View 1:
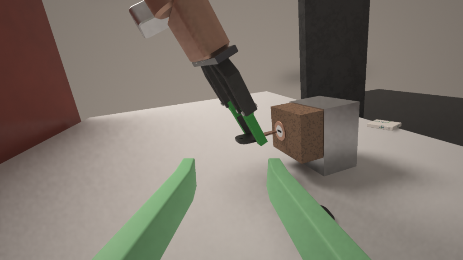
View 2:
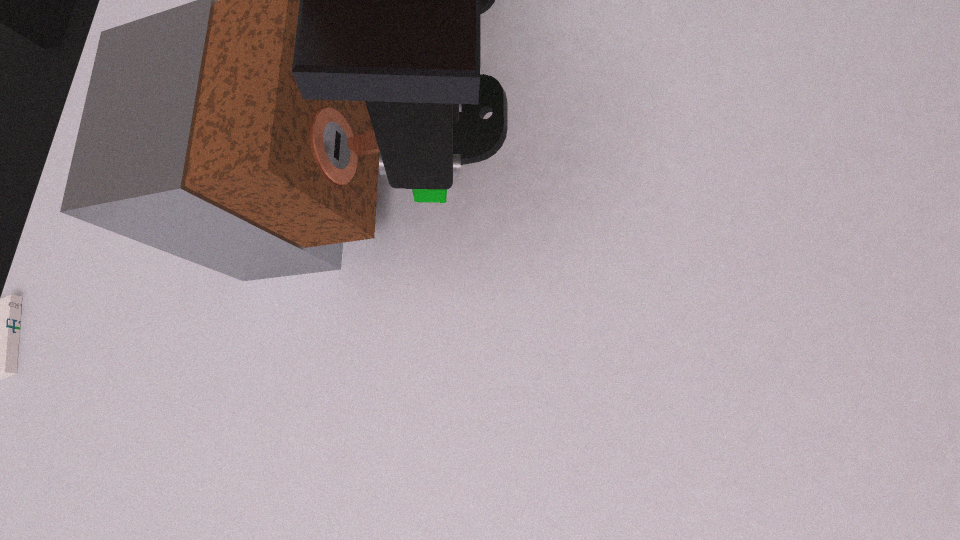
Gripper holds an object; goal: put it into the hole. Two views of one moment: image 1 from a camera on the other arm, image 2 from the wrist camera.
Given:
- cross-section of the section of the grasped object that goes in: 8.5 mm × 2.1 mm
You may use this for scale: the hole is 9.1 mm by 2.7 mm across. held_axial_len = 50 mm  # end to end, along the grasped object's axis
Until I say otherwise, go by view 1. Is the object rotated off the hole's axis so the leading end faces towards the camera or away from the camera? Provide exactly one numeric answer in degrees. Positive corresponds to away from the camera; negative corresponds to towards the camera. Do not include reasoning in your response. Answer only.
0
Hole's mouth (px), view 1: [279, 131]
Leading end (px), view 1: [276, 131]
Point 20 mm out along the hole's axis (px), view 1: [264, 134]
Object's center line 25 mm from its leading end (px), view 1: [257, 136]
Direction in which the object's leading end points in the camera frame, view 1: [0.94, -0.20, 0.28]
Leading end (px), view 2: [349, 143]
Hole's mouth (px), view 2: [337, 145]
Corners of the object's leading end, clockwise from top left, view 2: [347, 138], [351, 141], [350, 148], [347, 145]
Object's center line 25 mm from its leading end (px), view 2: [423, 128]
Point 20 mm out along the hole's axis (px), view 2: [394, 134]
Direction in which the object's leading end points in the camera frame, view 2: [-0.93, 0.10, 0.35]
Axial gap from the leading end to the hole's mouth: 4 mm
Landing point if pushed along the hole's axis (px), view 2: [337, 146]
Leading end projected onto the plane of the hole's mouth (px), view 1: [279, 131]
